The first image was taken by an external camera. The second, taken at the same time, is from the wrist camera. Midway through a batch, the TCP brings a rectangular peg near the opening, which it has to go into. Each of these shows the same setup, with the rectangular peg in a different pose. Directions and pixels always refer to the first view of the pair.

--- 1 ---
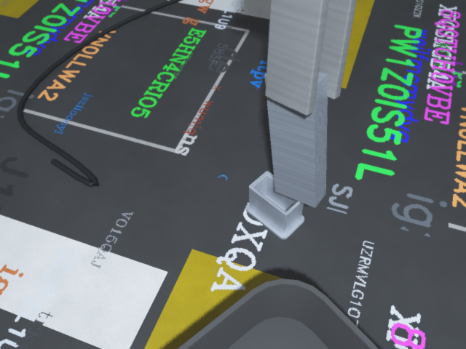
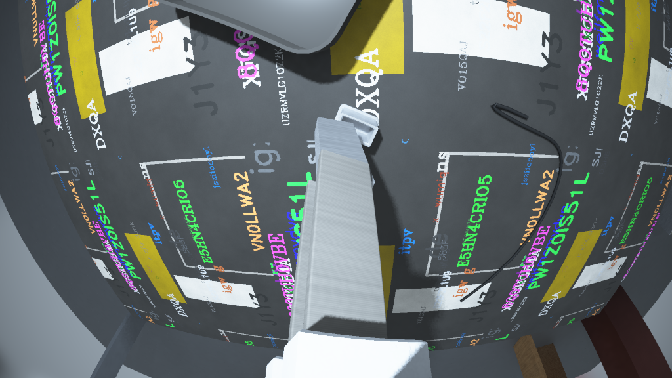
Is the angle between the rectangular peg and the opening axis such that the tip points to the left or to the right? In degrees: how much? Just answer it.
7 degrees right

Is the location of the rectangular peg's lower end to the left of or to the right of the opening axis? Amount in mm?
13.2 mm right
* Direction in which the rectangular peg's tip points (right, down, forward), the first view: [0.12, 0.73, 0.68]
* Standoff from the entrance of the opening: 14.8 mm

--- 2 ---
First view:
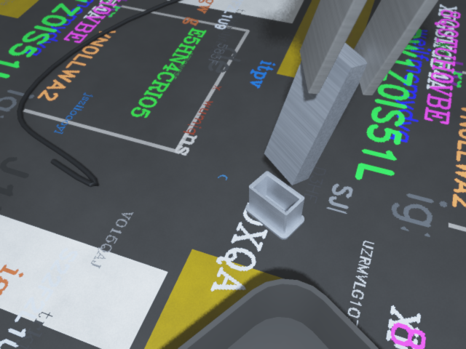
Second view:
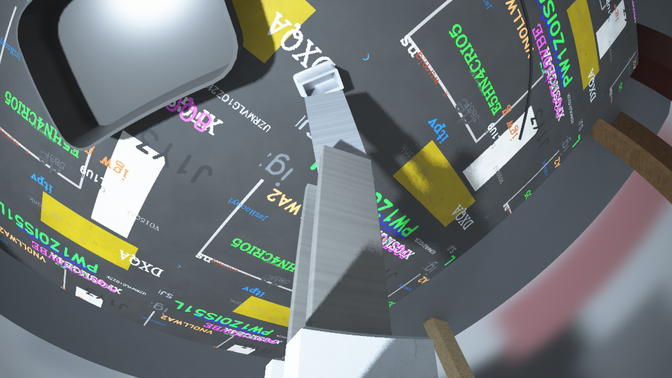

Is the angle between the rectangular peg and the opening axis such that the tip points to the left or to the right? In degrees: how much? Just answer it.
14 degrees left

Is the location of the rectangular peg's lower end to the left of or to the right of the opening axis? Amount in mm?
3.9 mm right
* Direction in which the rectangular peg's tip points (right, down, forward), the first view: [-0.23, 0.66, 0.71]
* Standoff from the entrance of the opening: 25.9 mm

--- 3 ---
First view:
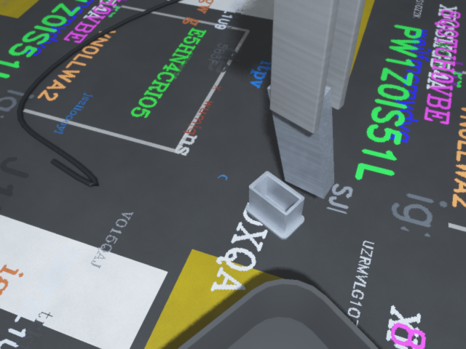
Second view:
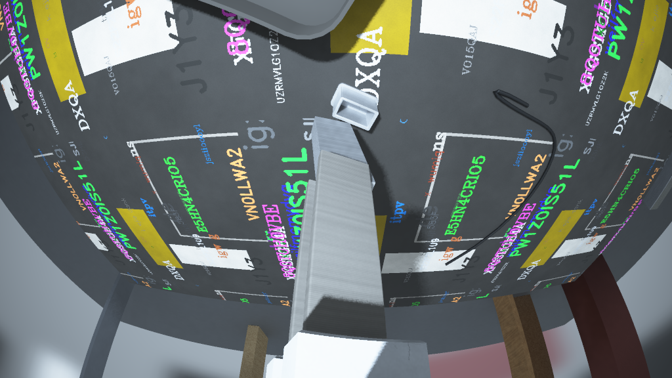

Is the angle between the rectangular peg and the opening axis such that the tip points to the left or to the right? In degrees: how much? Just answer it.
9 degrees right

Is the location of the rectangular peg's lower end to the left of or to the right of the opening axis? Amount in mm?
17.6 mm right
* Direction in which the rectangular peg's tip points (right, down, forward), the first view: [0.19, 0.56, 0.81]
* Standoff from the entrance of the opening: 12.7 mm

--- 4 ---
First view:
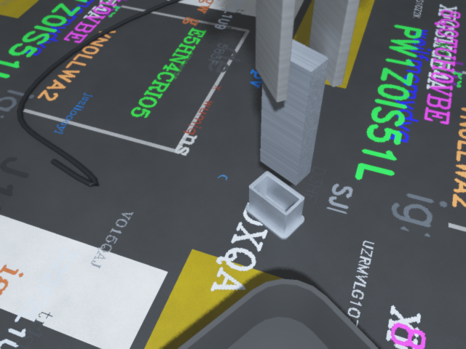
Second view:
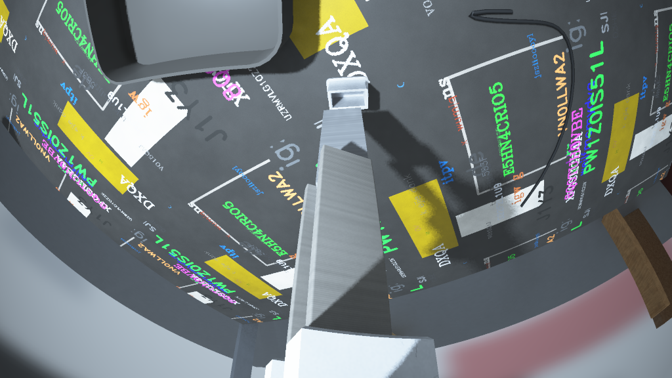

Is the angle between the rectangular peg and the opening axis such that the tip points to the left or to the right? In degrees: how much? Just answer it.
0 degrees

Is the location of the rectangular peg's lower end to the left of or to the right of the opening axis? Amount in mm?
3.4 mm right
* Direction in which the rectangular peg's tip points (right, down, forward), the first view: [0.02, 0.62, 0.79]
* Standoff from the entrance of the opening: 27.0 mm
